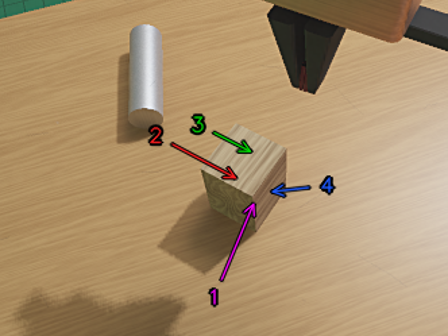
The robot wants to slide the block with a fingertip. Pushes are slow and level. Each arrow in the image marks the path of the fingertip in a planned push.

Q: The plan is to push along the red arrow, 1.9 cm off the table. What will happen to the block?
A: It slides along with almost no turn.

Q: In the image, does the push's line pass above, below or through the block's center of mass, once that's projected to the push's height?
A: Through it

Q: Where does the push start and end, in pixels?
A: From (172, 144) to (235, 177)
